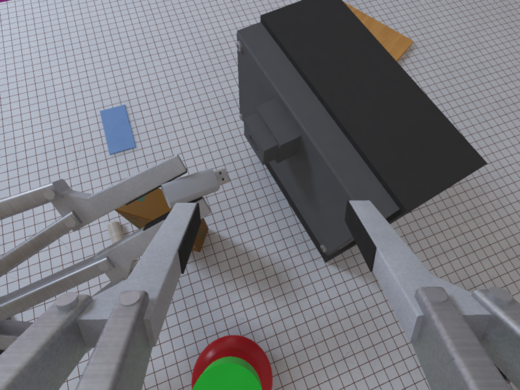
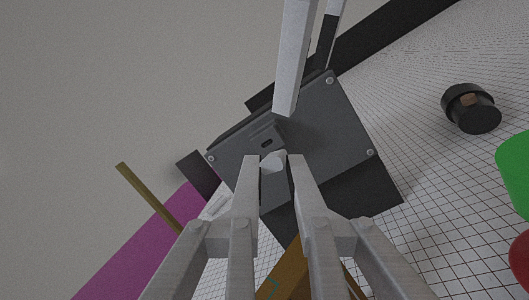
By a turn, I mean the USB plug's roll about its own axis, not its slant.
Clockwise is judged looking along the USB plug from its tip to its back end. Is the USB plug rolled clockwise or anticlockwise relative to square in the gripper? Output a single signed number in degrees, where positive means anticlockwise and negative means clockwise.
-19
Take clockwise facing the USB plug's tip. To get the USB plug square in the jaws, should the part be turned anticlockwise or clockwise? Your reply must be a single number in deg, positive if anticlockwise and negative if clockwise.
19
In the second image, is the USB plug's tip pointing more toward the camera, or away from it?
away
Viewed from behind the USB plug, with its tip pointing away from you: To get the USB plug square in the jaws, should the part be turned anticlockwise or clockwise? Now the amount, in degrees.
clockwise, 19°
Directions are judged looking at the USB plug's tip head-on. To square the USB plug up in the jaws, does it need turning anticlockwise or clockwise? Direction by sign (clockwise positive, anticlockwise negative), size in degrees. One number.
-19
